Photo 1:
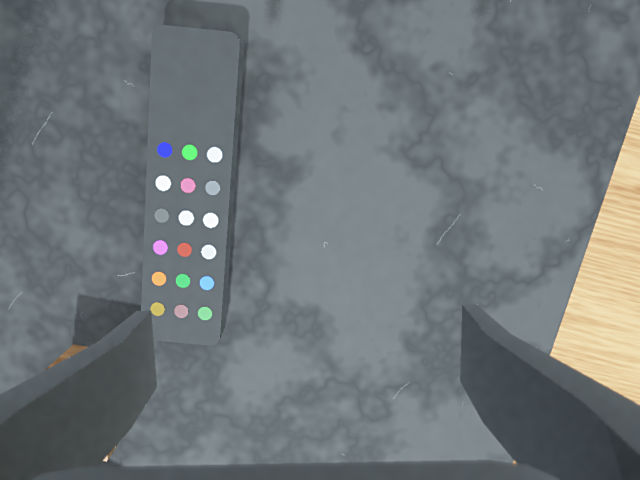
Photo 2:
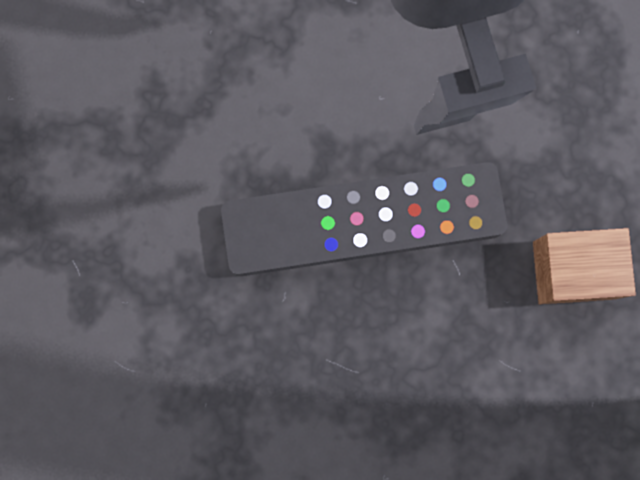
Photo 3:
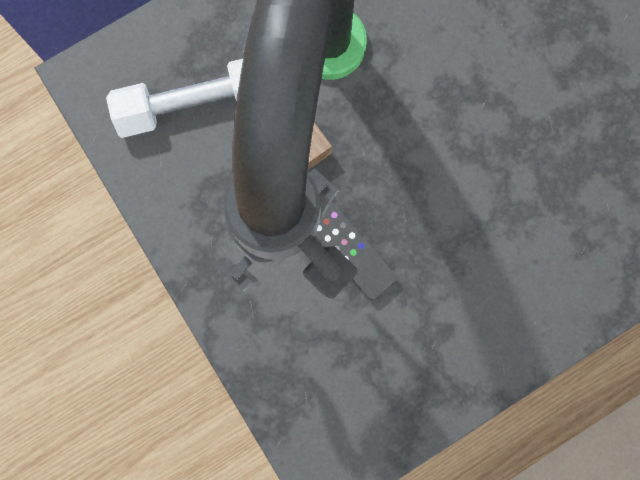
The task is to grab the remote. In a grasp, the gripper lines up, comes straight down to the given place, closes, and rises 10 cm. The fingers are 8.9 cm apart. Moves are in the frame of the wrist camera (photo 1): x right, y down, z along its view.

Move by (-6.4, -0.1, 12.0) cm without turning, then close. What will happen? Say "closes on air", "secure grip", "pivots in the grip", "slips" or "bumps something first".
closes on air

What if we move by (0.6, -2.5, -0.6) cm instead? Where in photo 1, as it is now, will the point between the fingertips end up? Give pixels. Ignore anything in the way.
(329, 259)

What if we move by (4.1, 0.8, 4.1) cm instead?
(423, 347)
